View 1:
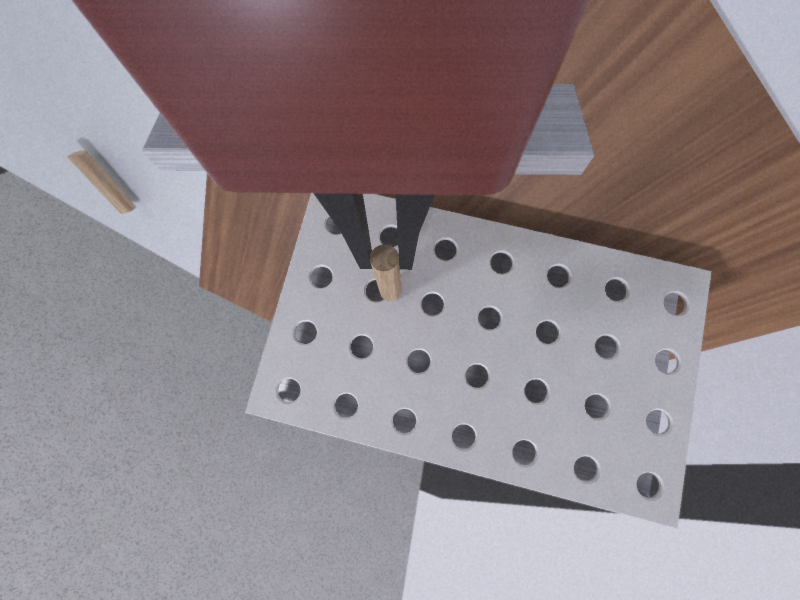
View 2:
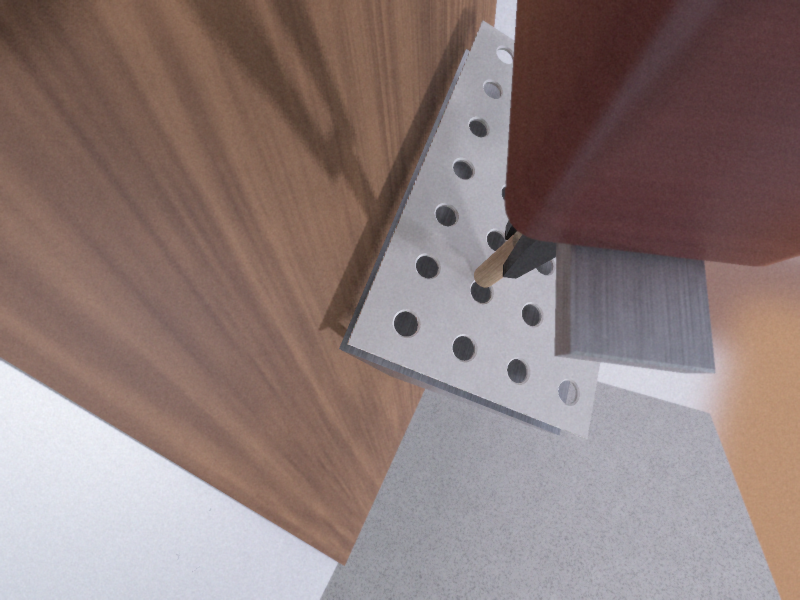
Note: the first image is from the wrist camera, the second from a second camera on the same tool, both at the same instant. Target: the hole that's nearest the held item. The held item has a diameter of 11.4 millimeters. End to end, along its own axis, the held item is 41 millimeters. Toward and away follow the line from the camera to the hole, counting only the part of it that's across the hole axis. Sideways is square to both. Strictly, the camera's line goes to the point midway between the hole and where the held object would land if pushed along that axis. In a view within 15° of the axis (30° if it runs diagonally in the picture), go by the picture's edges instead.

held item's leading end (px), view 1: [390, 290]
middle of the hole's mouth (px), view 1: [376, 290]
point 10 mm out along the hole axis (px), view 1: [374, 286]
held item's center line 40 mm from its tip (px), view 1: [384, 259]
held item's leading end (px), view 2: [484, 276]
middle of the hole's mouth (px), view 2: [482, 291]
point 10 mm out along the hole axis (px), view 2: [492, 286]
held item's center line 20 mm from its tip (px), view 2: [501, 262]
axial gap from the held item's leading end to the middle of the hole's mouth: 1.0 mm
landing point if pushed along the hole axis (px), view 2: [483, 277]
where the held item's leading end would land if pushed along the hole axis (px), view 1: [390, 291]

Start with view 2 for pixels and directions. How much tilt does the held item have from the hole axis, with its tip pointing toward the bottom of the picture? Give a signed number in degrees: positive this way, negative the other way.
4

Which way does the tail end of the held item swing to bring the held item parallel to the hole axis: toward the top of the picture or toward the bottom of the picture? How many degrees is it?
down, 4°

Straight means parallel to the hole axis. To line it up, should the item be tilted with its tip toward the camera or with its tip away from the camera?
Tilt it 7° with its tip toward the camera.

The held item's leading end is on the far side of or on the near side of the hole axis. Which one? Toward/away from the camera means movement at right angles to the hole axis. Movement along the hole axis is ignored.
far side

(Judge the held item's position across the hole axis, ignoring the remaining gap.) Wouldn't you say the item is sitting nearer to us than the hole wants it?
No

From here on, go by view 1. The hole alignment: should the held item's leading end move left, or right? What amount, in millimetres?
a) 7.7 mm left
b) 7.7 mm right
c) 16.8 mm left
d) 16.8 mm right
a

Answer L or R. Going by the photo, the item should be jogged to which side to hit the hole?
L
